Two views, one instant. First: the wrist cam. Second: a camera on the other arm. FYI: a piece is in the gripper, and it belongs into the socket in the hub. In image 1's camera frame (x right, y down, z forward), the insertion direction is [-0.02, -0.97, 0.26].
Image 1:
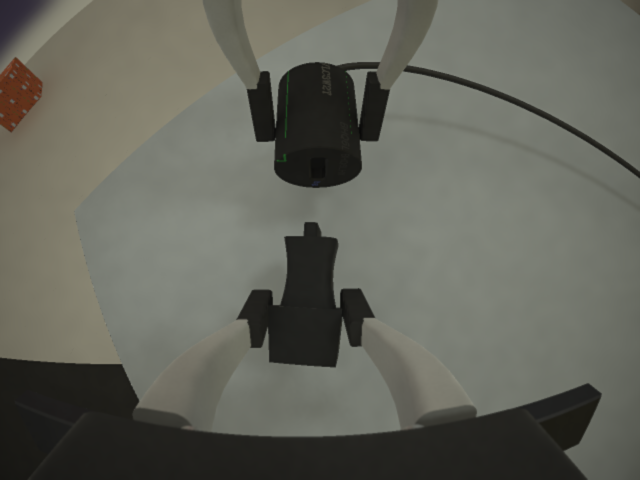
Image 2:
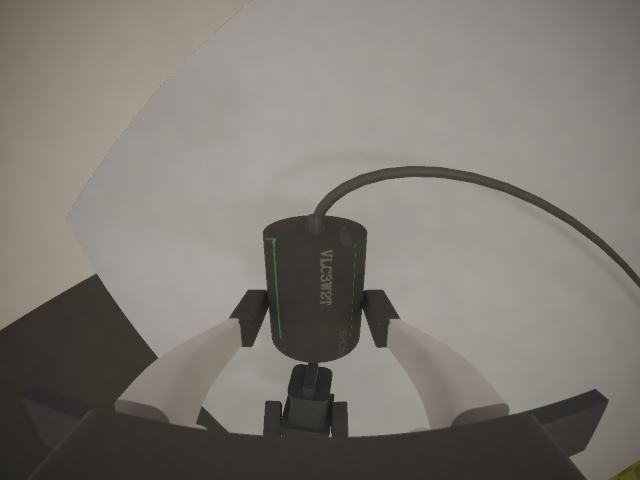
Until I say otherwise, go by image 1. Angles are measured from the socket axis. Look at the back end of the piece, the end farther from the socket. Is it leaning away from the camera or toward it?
Away
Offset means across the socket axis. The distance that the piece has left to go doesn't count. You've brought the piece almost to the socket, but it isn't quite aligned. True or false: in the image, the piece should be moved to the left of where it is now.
False
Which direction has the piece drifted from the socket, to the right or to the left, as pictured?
It has drifted to the left.
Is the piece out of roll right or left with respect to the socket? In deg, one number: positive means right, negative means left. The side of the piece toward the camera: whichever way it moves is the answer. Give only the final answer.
-7
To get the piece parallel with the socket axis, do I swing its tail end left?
No
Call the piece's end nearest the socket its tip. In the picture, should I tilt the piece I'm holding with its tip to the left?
Yes
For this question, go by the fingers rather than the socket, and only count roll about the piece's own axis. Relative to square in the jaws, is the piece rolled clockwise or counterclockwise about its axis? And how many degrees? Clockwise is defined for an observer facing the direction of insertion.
7° counterclockwise
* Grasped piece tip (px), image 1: (313, 227)
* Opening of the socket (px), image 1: (318, 169)
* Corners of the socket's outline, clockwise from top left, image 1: (310, 158), (326, 158), (324, 179), (310, 180)
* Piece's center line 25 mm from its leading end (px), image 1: (310, 285)
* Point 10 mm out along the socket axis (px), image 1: (318, 189)
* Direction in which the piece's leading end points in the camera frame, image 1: [0.05, -0.98, 0.18]
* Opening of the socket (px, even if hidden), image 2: (315, 334)
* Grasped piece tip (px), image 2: (311, 374)
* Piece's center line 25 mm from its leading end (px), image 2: (309, 401)
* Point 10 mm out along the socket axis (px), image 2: (315, 350)
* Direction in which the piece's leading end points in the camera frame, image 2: [0.07, -0.90, -0.43]
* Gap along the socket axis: 27 mm
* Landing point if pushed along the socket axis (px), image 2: (310, 333)
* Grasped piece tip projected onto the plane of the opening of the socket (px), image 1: (312, 170)
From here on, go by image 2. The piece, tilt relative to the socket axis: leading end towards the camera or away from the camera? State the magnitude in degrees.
5° towards
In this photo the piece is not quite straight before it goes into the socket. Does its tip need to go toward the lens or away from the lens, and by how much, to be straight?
Away from the lens, 5°
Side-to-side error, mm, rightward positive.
-3 mm
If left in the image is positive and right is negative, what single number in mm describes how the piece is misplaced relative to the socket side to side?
+3 mm
